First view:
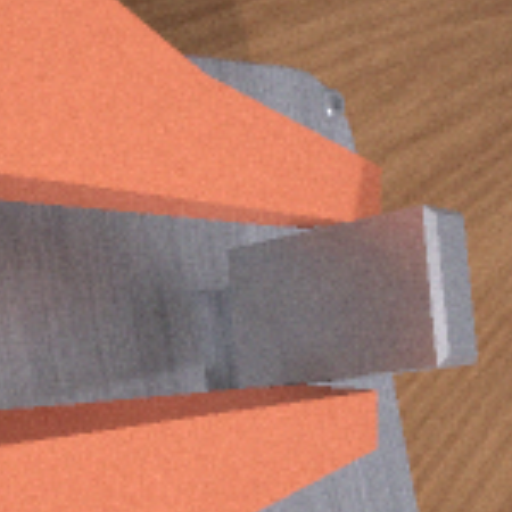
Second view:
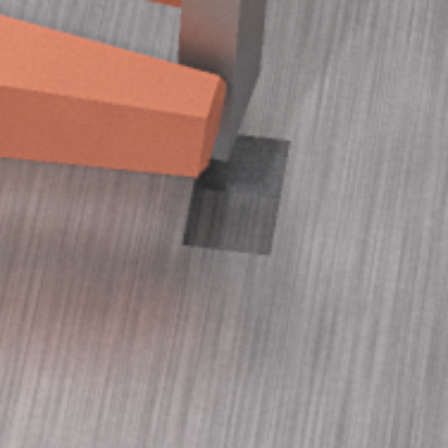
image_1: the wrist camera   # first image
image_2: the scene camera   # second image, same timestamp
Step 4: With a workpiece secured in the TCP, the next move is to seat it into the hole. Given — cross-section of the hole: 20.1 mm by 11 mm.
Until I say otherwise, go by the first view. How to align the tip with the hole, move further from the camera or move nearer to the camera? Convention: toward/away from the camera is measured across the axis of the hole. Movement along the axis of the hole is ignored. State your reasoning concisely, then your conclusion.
The first view: tip at (248, 320), hole at (235, 367)
The second view: tip at (215, 116), hole at (236, 192)
Let g be the gap along the axis, d the offset away from the first view's camera, and s the offset downward in the first view
s ≈ -5.3 mm
In the first view it looks 2.2 mm out along the axis: 0.7 g + 0.71 d + 0.02 s = 2.2
In the second view it looks -3.4 mm across the axis (right is positive): 1.0 d - 0.1 s = -3.4
Solving: g = 7.3 mm, d = -3.9 mm
Final answer: Further
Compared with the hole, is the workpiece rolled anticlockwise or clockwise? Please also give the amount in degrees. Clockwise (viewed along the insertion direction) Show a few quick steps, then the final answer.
Across its tip, its midline runs from (243, 260) to (253, 381)
Matched to the hole, that would run from (238, 260) to (258, 380)
So it's rolled about 7° clockwise
Final answer: Clockwise, 7°
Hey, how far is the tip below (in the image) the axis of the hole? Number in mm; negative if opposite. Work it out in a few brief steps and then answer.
Tip at (248, 320), hole at (235, 367)
Gap along the axis ≈ 7.3 mm
Pushed straight in, it lands at (206, 328)
Its miss has a component of 43.4 px toward the top of the picture
Scale that way ≈ 8.17 px/mm
Offset = 43.4 / 8.17 = 5.3 mm
Final answer: -5.3
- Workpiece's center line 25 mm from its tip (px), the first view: (418, 291)
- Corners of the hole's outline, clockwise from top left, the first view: (190, 291), (251, 283), (279, 437), (220, 456)
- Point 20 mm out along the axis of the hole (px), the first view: (358, 350)
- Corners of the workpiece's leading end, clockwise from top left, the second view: (210, 73), (250, 81), (221, 160), (180, 151)
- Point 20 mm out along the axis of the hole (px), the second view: (246, 76)
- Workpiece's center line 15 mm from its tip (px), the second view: (222, 27)
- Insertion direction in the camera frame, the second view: [0.04, 0.59, 0.80]
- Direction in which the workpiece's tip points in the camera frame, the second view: [0.04, 0.59, 0.80]
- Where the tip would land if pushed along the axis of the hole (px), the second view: (212, 157)
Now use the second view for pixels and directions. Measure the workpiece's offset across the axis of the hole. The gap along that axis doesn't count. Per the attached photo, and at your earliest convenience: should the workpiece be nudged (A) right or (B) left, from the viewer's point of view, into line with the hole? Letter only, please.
A
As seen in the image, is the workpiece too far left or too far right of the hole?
Too far left
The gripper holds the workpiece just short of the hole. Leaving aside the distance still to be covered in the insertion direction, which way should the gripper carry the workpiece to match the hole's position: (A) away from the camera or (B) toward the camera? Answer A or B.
B
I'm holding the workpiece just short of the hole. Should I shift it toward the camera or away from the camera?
I should shift it toward the camera.
